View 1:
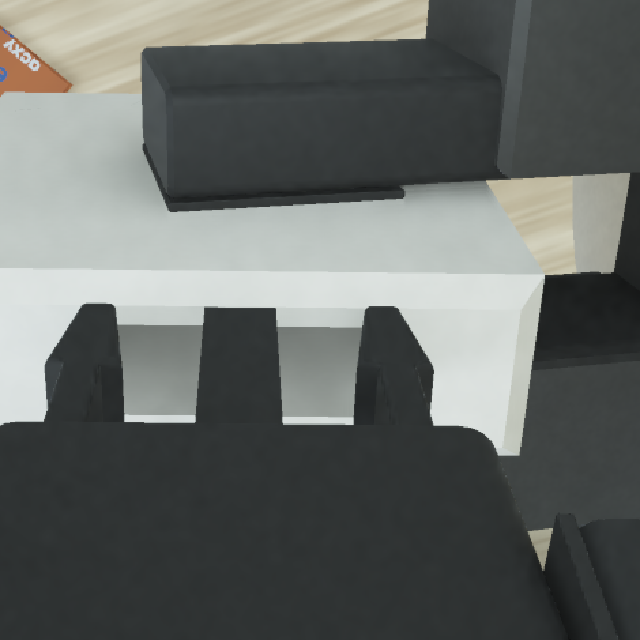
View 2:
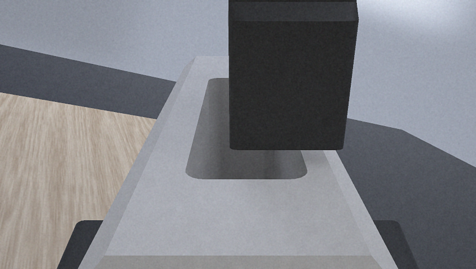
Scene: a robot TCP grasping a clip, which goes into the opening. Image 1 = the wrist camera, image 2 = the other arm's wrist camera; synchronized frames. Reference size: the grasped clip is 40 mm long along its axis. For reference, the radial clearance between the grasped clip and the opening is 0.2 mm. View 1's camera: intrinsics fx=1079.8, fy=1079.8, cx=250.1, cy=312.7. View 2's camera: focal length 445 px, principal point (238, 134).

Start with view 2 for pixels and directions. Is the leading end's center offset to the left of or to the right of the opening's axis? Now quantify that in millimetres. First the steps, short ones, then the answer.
Leading end at (273, 98), opening at (244, 112)
Gap along the axis ≈ 1.3 mm
Pushed straight in, it lands at (273, 112)
Its miss has a component of 29.0 px to the right
Scale that way ≈ 11.01 px/mm
Offset = 29.0 / 11.01 = 2.6 mm
=> 2.6 mm right
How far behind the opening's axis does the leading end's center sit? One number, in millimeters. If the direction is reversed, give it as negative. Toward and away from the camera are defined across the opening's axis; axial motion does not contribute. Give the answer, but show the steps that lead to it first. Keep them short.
View 2: leading end at (273, 98), opening at (244, 112)
View 1: leading end at (239, 349), opening at (240, 372)
Let g be the gap along the axis, d the offset away from view 2's camera, and s the offset to the right in view 2
s ≈ 2.6 mm
In view 2 it looks 1.3 mm out along the axis: 0.95 g + 0.31 d - 0.01 s = 1.3
In view 1 it looks 0.0 mm across the axis (right is positive): -1.0 d + 0.05 s = 0.0
Solving: g = 1.4 mm, d = 0.1 mm
=> +0.1
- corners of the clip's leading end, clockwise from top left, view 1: (80, 303), (400, 306), (393, 394), (85, 391)
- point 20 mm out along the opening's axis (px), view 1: (238, 527)
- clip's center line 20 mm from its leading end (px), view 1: (238, 504)
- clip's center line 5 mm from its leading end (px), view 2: (275, 42)
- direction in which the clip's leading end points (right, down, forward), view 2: [0.00, 0.93, 0.36]
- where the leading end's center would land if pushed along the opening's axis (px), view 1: (239, 341)
